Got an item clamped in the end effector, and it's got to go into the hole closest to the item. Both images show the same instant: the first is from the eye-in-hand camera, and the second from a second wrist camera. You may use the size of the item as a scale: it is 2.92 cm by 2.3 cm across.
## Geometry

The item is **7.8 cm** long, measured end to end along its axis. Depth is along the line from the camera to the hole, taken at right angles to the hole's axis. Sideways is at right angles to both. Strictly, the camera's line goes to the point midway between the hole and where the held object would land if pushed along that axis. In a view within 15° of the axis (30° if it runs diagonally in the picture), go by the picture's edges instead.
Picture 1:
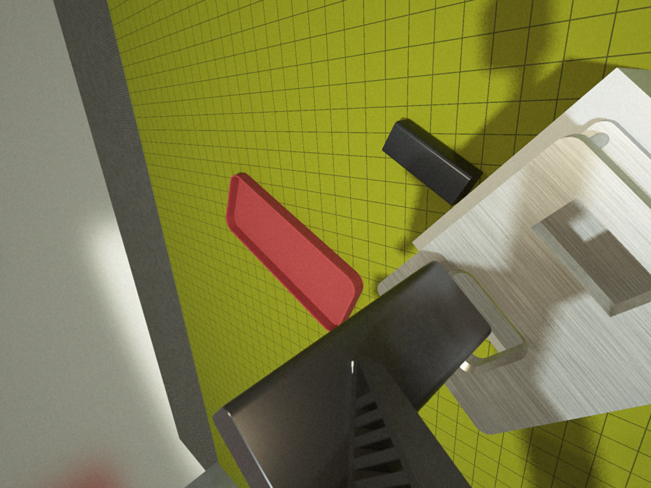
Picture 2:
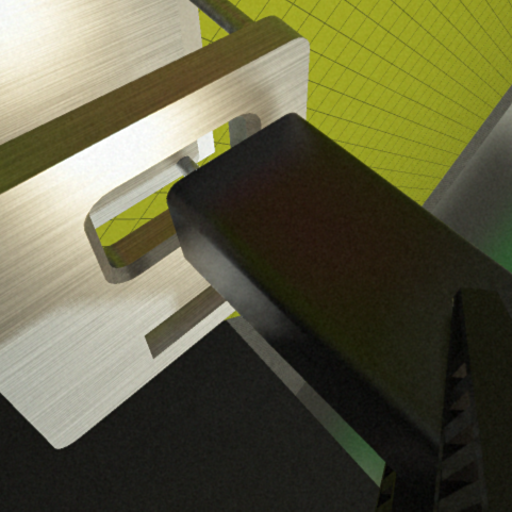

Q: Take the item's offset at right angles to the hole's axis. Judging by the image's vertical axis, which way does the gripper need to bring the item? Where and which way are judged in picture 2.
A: Down
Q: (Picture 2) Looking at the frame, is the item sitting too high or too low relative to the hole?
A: Too high
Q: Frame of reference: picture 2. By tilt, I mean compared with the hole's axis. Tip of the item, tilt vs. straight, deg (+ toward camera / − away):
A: -6°
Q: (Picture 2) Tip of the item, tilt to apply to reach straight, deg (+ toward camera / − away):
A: 6°
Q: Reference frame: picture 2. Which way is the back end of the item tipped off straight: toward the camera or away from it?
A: The back end is tipped toward the camera.
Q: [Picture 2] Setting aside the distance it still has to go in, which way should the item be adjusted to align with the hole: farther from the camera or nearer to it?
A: Nearer
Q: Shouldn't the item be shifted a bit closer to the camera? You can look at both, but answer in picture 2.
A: Yes
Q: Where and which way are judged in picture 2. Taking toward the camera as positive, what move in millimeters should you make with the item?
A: 3.2 mm
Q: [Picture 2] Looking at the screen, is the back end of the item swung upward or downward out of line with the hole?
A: upward
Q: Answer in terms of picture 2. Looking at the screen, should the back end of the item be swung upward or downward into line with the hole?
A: downward
